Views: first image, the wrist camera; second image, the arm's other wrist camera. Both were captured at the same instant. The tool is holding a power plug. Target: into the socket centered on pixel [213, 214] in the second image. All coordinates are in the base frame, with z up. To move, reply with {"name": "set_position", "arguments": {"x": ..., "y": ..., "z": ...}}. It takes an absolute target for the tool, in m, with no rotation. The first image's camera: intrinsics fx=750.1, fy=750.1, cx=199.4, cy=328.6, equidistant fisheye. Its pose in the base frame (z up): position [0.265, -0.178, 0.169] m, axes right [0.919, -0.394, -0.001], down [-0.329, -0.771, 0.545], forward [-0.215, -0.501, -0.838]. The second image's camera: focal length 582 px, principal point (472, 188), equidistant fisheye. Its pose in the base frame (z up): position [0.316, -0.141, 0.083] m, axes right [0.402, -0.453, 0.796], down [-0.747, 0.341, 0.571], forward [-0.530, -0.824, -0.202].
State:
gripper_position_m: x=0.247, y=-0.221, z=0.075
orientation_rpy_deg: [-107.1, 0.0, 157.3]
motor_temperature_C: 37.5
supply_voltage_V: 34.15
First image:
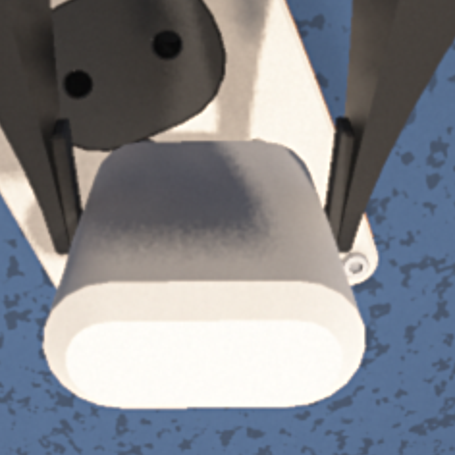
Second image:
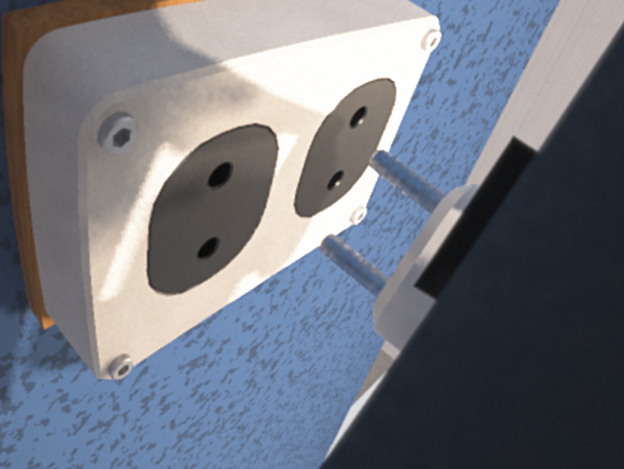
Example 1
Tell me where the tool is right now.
x=0.247, y=-0.221, z=0.075
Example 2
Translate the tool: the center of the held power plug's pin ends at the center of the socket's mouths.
{"name": "set_position", "arguments": {"x": 0.237, "y": -0.205, "z": 0.057}}
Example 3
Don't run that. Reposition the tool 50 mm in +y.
{"name": "set_position", "arguments": {"x": 0.247, "y": -0.171, "z": 0.075}}
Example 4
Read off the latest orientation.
[-107.1, 0.0, 157.3]
